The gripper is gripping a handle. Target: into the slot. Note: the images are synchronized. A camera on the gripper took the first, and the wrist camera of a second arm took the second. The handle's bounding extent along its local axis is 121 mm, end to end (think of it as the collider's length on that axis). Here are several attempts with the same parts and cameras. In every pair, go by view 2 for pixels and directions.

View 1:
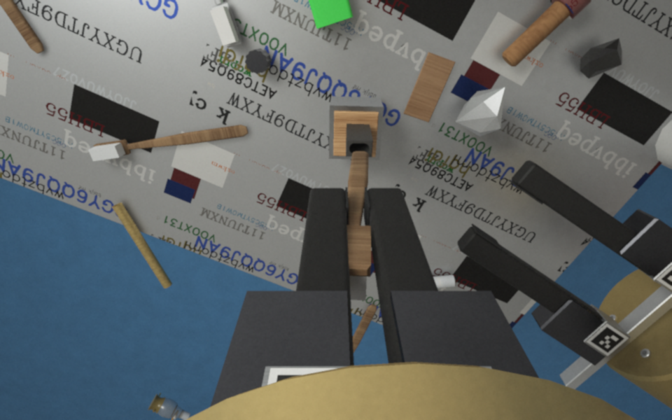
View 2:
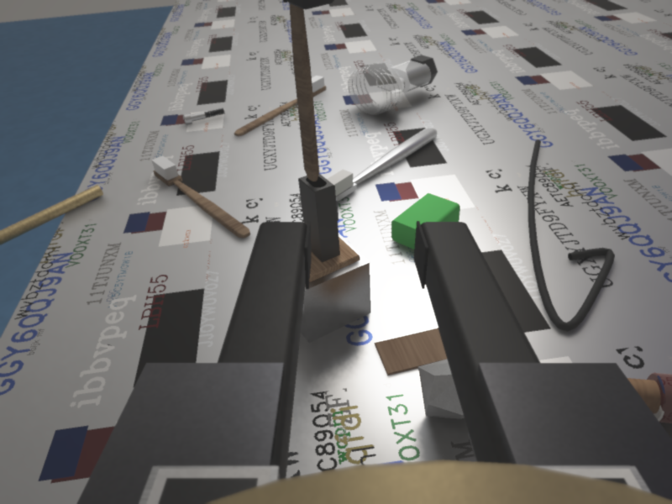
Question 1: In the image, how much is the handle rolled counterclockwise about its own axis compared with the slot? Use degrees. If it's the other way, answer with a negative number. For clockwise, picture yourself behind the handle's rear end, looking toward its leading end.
1
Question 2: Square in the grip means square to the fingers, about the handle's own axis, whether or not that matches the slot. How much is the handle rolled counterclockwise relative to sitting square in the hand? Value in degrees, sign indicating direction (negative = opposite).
0
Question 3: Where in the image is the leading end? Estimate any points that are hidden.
(312, 178)

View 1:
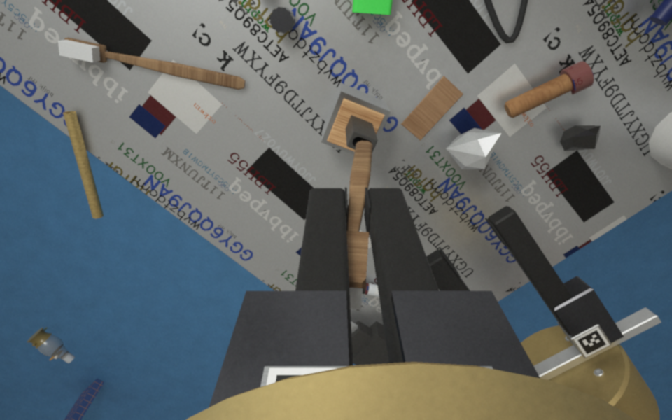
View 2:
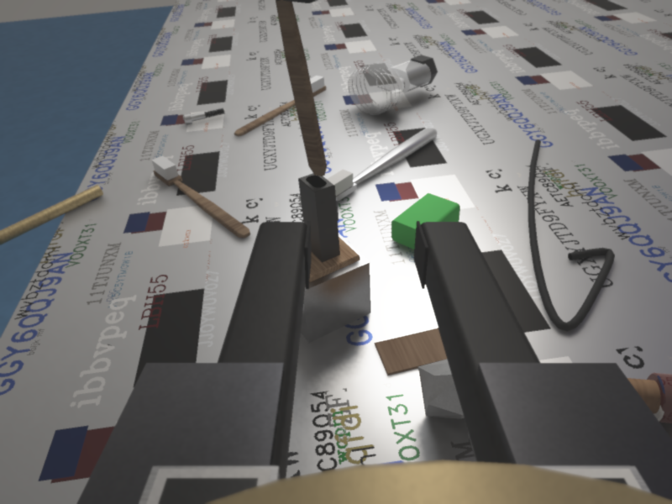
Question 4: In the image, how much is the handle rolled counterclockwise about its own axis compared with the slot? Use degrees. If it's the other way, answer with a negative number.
21
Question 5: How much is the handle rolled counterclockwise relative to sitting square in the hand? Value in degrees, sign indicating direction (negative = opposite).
0
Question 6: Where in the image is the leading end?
(319, 174)

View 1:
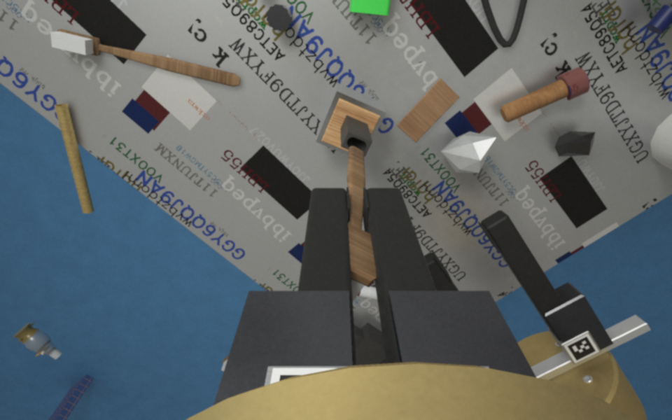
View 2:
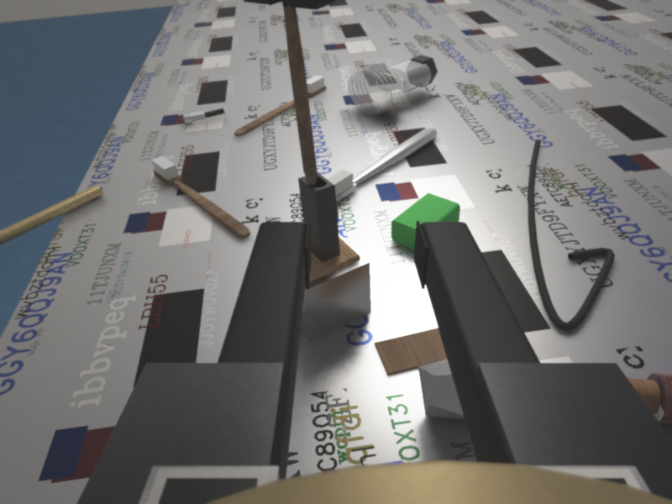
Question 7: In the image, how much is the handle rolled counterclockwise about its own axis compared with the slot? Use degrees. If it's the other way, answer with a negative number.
-6
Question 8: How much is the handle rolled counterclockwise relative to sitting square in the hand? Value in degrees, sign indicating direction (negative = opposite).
-29
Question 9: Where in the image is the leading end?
(311, 182)
